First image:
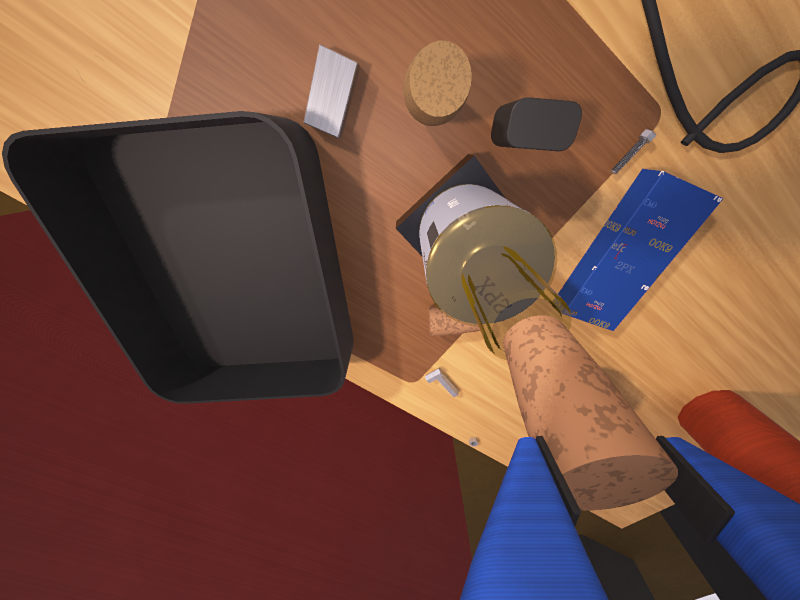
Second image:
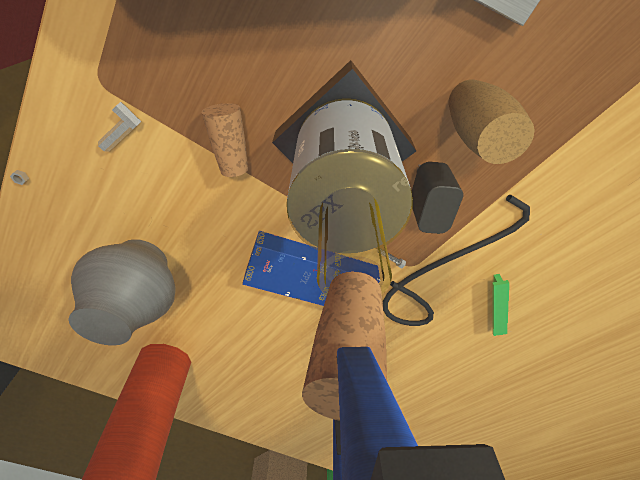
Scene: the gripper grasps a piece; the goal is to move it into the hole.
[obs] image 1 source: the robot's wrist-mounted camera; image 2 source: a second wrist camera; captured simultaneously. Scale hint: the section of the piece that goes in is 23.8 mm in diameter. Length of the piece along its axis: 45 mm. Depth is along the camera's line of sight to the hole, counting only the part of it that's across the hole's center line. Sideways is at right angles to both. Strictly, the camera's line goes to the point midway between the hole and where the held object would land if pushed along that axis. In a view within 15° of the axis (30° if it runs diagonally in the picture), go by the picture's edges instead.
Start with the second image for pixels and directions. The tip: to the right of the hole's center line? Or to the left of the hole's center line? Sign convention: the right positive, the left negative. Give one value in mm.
0
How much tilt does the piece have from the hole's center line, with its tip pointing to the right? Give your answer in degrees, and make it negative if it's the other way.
7
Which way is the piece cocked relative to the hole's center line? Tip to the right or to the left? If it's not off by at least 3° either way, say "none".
Right
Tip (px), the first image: (533, 339)
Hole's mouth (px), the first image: (526, 328)
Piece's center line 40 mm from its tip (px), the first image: (598, 463)
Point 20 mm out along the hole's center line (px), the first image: (551, 367)
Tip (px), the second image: (355, 290)
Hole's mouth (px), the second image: (354, 278)
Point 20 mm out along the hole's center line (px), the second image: (356, 318)
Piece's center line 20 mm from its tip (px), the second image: (351, 332)
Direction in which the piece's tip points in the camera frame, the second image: [0.15, -0.62, 0.77]
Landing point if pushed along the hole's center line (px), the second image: (354, 278)
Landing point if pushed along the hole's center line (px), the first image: (526, 328)
